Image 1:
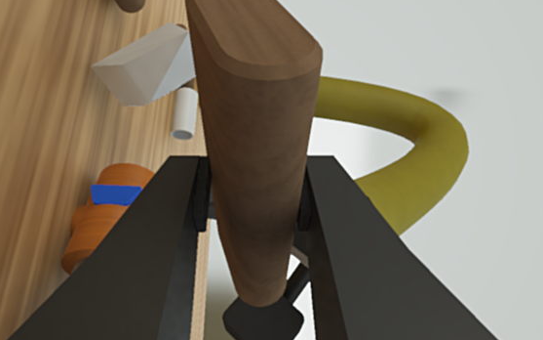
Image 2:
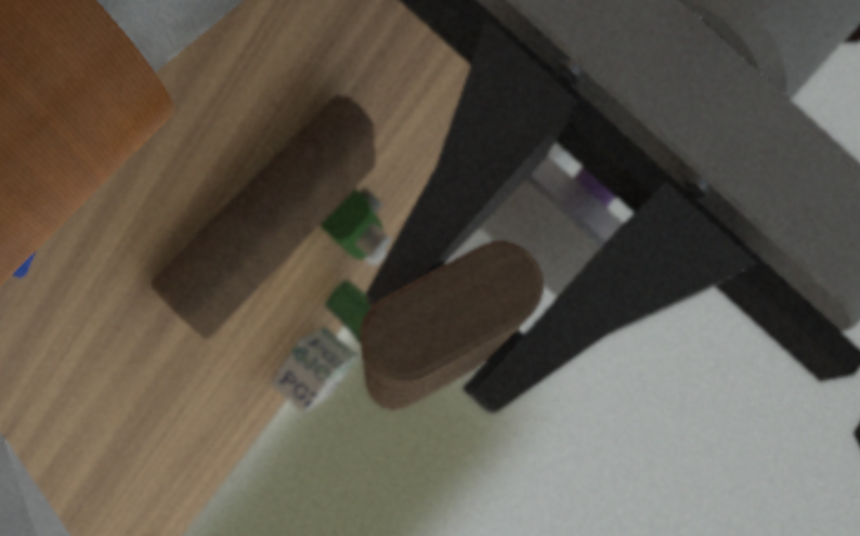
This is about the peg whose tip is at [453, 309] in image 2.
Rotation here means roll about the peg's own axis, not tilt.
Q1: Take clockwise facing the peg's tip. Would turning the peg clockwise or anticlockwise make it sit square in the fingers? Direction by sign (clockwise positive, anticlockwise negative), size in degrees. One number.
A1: -18
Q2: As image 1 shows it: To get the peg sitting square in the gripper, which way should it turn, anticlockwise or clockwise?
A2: Clockwise
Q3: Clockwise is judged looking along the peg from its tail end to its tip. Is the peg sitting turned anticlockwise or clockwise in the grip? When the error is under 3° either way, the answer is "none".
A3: Anticlockwise
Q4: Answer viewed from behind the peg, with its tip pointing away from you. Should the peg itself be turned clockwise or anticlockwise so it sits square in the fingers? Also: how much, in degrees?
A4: 18° clockwise
